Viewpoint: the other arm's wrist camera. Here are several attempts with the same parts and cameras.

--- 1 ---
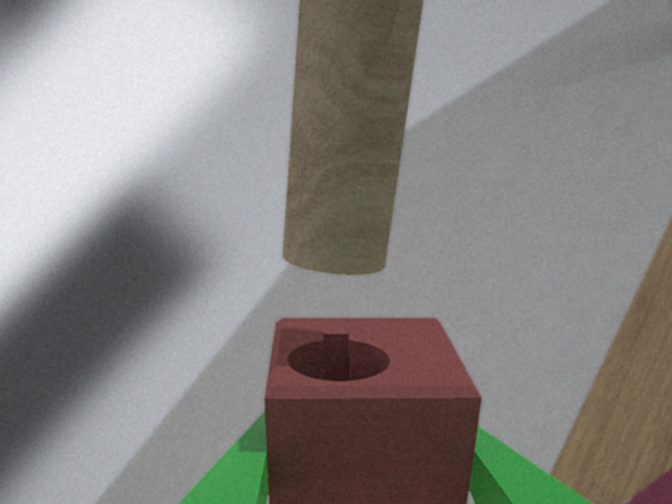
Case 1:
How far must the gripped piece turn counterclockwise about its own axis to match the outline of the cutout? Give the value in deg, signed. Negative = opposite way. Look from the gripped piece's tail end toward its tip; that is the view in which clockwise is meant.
-30
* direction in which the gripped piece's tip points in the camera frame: [-0.09, 0.89, 0.44]

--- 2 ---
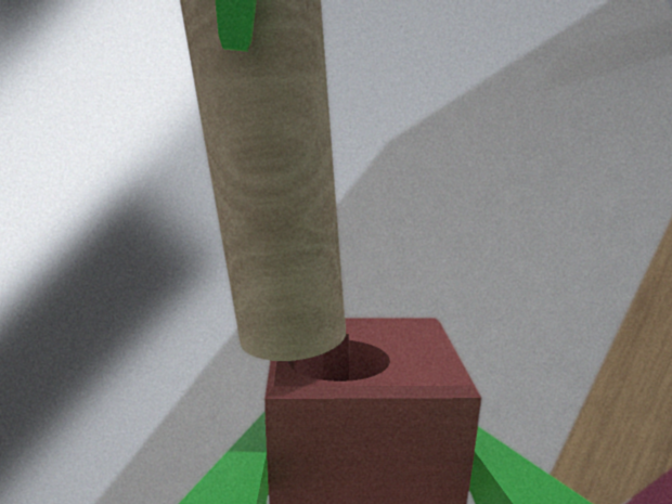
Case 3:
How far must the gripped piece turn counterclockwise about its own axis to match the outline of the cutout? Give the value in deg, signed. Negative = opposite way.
0
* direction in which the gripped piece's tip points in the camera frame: [0.09, 0.86, 0.51]

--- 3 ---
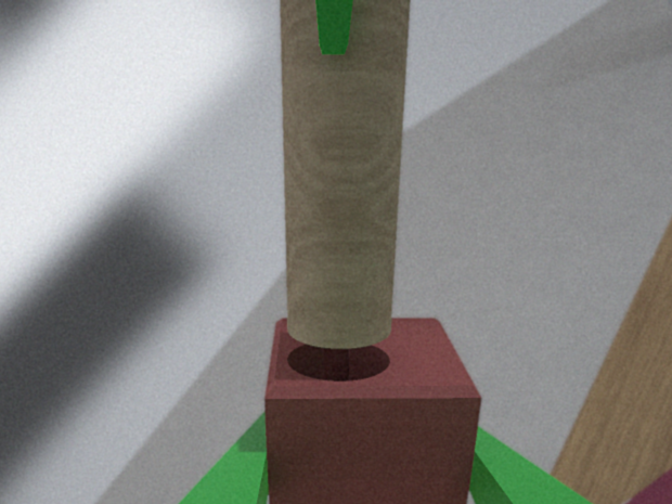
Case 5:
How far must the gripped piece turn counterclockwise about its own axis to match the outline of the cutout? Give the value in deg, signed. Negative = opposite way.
0
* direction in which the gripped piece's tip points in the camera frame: [0.00, 0.89, 0.45]

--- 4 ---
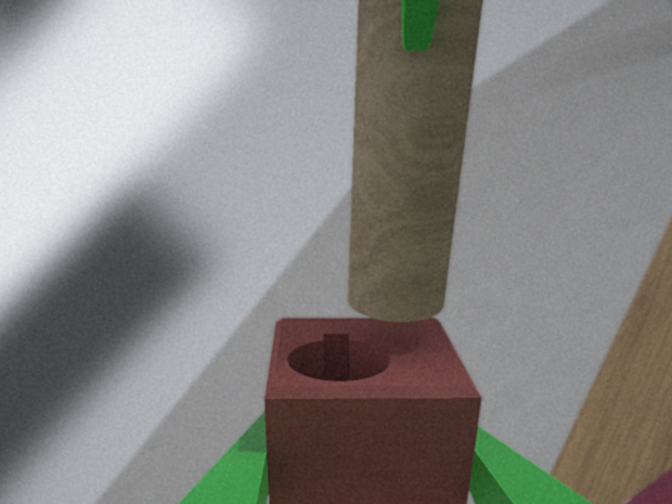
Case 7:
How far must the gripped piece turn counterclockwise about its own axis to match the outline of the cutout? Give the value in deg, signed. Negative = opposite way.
-22
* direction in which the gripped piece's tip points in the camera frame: [-0.01, 0.85, 0.53]
